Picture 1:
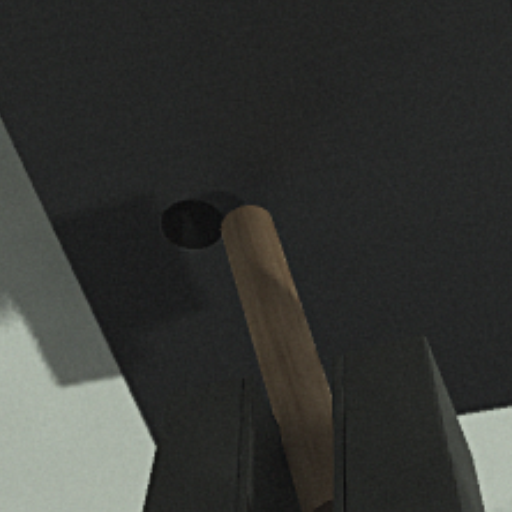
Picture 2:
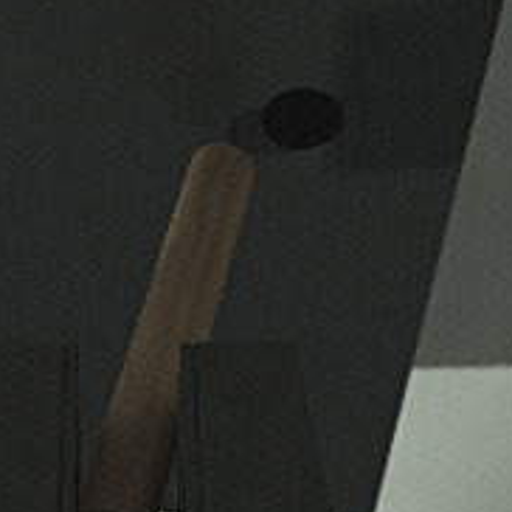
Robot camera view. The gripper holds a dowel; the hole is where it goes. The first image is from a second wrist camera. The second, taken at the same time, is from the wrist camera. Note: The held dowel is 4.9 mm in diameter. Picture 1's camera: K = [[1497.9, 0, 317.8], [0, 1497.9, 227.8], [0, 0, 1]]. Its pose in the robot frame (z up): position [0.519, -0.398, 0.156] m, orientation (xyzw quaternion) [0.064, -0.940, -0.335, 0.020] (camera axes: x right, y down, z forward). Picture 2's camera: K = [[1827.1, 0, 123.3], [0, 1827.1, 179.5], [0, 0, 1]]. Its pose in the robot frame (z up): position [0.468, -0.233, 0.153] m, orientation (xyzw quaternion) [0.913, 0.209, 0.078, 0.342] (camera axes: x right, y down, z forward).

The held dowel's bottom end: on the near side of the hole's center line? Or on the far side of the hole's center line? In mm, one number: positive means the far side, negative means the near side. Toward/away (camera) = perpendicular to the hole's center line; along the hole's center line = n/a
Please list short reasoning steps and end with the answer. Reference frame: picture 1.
Picture 1: tip at (246, 226), hole at (192, 226)
Picture 2: tip at (222, 168), hole at (302, 121)
Let g be the gap along the axis, d the offset away from picture 1's camera, and s the offset to the right in picture 1
s ≈ 5.1 mm
In picture 1 it looks -0.5 mm out along the axis: 0.64 g + 0.77 d - 0.02 s = -0.5
In picture 2 it looks 2.9 mm out along the axis: 0.64 g - 0.64 d - 0.42 s = 2.9
Solving: g = 4.0 mm, d = -3.9 mm
Answer: -3.9
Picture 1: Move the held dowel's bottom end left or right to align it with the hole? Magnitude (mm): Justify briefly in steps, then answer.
Tip at (246, 226), hole at (192, 226)
Gap along the axis ≈ 4.0 mm
Pushed straight in, it lands at (248, 199)
Its miss has a component of 53.4 px right
Scale that way ≈ 10.54 px/mm
Offset = 53.4 / 10.54 = 5.1 mm
Answer: Left, 5.1 mm
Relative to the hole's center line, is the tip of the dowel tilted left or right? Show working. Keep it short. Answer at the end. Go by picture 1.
Tip at (246, 226)
30 mm back along its center line: (319, 456)
If it were straight, that would be at (230, 473)
The difference has a component of 86.6 px right
At about 13.01 px/mm, that's 86.6 / 13.01 = 6.7 mm
Its rear end leans asin(6.7 / 30) = 13° that way, so its tip points left
Answer: Left
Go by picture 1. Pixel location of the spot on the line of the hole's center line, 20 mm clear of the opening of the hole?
(176, 374)
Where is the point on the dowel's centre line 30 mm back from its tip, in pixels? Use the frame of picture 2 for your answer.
(134, 458)
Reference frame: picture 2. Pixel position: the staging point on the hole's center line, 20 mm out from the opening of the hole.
(323, 306)
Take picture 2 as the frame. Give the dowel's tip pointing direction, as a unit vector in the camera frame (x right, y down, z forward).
[0.23, -0.61, 0.76]
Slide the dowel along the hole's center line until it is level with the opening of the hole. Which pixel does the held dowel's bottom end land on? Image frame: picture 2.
(220, 134)
